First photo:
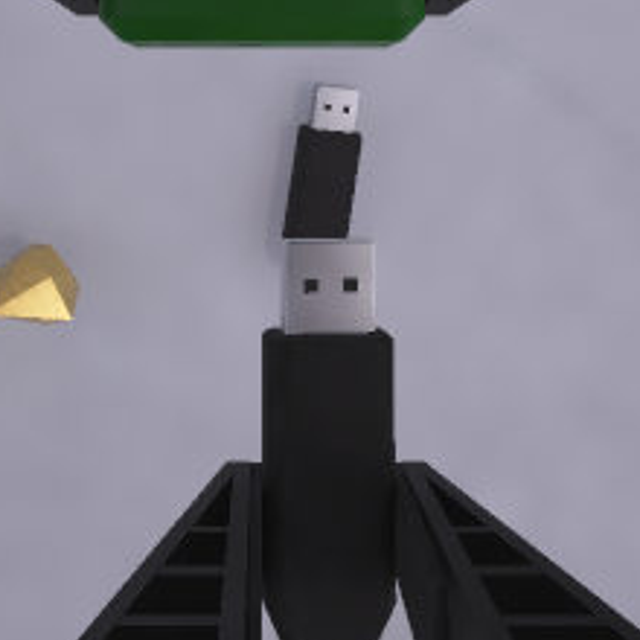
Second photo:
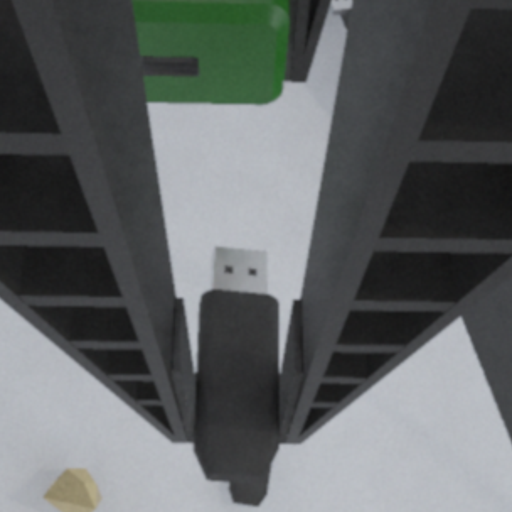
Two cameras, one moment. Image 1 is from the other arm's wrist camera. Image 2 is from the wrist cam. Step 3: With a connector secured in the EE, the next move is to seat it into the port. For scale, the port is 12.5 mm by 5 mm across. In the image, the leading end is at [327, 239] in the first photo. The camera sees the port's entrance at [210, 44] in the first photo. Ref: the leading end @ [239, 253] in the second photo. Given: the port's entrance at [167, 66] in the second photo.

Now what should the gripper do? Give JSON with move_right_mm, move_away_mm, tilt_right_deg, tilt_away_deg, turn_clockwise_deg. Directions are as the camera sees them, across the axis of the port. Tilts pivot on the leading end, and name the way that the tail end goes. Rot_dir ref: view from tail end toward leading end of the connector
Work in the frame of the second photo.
{"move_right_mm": -16.3, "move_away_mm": -26.5, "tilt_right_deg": 0, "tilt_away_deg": 1, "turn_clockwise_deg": -9}

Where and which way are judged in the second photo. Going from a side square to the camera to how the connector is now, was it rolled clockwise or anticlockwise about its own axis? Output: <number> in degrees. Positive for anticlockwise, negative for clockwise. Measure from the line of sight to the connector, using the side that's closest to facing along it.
-9

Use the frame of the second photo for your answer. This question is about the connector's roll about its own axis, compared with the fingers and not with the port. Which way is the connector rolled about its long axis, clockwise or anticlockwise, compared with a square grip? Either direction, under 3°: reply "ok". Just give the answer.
clockwise
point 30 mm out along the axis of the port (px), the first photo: [209, 315]
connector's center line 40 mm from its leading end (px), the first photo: [327, 556]
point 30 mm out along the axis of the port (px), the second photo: [159, 197]
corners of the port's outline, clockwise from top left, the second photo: [133, 55], [198, 57], [199, 77], [137, 75]
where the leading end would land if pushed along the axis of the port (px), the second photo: [240, 159]
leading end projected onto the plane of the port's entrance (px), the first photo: [325, 53]

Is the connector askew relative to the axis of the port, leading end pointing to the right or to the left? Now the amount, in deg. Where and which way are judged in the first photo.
0°

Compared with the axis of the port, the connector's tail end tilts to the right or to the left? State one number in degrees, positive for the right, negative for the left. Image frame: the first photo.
0
